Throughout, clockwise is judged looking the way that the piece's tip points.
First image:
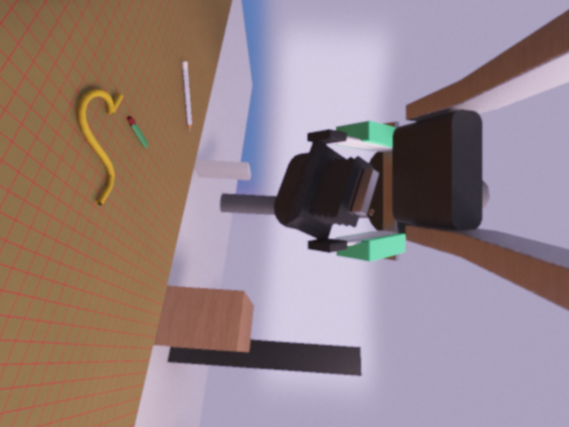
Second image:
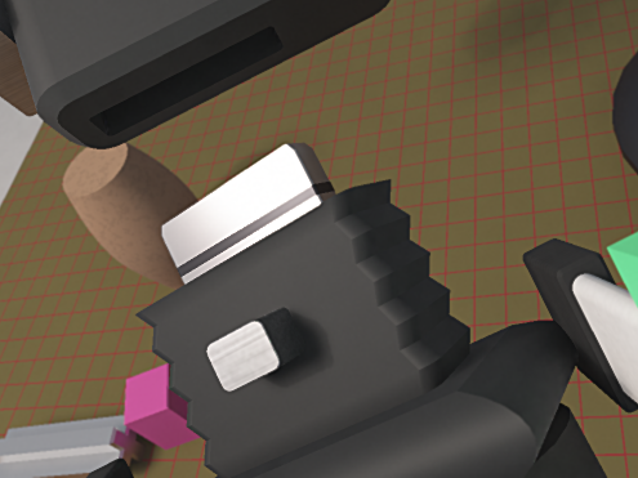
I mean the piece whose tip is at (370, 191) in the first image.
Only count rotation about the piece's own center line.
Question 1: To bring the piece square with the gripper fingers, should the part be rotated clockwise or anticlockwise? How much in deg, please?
23 degrees clockwise
